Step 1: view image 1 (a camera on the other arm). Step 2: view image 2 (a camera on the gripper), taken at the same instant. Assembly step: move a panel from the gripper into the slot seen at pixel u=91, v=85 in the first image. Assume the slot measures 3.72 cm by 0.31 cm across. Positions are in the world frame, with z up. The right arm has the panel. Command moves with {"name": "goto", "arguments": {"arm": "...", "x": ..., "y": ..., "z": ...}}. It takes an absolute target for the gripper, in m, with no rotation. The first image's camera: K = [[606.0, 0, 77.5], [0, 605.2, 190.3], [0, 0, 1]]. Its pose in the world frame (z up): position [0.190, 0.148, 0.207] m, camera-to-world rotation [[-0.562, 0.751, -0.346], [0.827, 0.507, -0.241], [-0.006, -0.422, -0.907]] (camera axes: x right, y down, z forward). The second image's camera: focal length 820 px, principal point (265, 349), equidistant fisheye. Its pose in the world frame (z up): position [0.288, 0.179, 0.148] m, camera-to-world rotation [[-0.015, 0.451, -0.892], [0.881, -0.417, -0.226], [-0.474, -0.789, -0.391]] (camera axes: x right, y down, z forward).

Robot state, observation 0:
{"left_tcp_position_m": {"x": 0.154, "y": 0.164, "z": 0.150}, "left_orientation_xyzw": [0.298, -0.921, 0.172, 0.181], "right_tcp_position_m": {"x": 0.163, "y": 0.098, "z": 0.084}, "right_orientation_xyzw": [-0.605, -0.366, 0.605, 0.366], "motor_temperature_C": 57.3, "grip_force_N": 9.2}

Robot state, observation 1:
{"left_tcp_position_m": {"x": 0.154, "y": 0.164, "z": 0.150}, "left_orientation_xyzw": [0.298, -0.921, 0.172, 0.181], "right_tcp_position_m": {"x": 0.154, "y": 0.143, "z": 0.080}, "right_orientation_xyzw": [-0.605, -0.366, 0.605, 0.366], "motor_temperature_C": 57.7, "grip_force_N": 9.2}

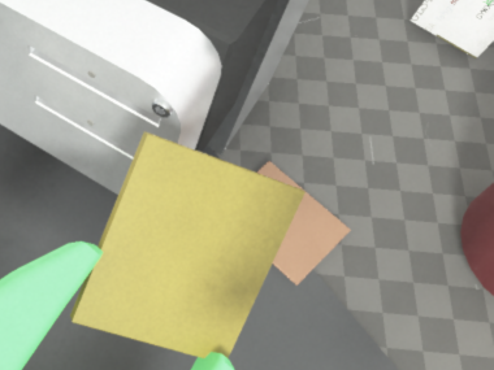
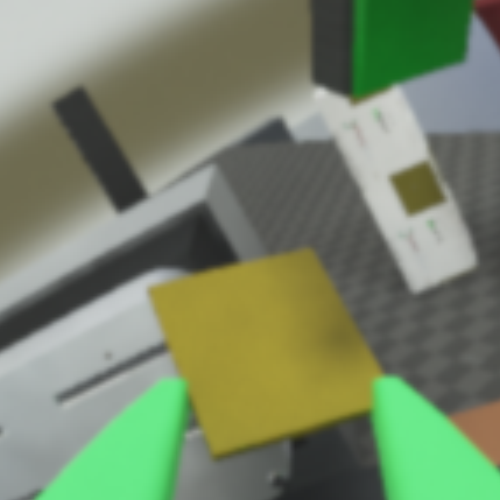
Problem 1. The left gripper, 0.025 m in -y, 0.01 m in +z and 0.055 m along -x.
{"name": "goto", "arguments": {"arm": "left", "x": 0.099, "y": 0.139, "z": 0.160}}

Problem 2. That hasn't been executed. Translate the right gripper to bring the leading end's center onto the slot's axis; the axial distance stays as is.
{"name": "goto", "arguments": {"arm": "right", "x": 0.154, "y": 0.105, "z": 0.068}}
